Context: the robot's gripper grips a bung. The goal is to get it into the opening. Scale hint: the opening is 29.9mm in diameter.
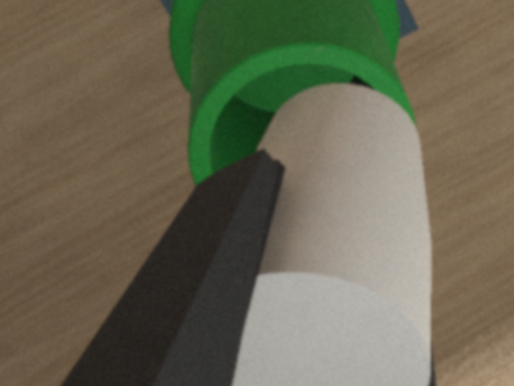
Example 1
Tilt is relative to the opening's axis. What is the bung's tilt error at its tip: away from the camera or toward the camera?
The tip is off by 7° toward the camera.
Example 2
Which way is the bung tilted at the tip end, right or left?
Right
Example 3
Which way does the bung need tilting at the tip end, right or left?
Left
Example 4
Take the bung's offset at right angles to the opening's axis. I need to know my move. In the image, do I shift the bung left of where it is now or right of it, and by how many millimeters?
Left of it, 6 mm
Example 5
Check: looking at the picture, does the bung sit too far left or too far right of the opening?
Too far right
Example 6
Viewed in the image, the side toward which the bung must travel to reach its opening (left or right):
Left
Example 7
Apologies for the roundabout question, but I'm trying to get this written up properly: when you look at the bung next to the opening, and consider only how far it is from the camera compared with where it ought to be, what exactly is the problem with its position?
It's too close to the camera
